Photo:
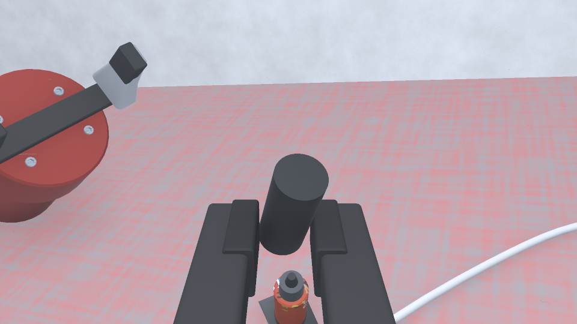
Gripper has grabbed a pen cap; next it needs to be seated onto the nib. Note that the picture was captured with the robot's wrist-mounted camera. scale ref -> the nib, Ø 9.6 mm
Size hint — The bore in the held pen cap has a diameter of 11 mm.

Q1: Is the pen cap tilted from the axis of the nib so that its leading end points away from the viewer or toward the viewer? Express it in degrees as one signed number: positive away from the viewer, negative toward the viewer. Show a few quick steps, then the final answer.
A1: Leading end at [280, 234]
30 mm back along its center line: [299, 181]
If it were straight, that would be at [280, 182]
The difference has a component of 2.7 px away from the viewer
At about 3.35 px/mm, that's 2.7 / 3.35 = 0.8 mm
Its rear end leans asin(0.8 / 30) = 2° that way, so its leading end points toward the viewer
So: -2
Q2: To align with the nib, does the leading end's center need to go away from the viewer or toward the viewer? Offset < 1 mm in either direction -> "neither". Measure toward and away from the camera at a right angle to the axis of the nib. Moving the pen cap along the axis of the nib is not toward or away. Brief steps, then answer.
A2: Leading end at [280, 234], nib at [291, 276]
Gap along the axis ≈ 30.4 mm
Pushed straight on, it lands at [281, 271]
Its miss has a component of 4.9 px away from the viewer
Scale that way ≈ 2.69 px/mm
Offset = 4.9 / 2.69 = 1.8 mm
So: Toward
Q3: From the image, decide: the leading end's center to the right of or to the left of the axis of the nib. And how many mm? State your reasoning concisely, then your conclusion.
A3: Leading end at [280, 234], nib at [291, 276]
Gap along the axis ≈ 30.4 mm
Pushed straight on, it lands at [281, 271]
Its miss has a component of 10.4 px to the left
Scale that way ≈ 2.81 px/mm
Offset = 10.4 / 2.81 = 3.7 mm
So: 3.7 mm left
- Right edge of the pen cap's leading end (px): [303, 236]
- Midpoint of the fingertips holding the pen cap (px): [284, 220]
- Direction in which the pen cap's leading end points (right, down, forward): [-0.17, 0.57, 0.80]
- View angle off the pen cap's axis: 28°
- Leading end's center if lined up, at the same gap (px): [292, 239]
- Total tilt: 10°
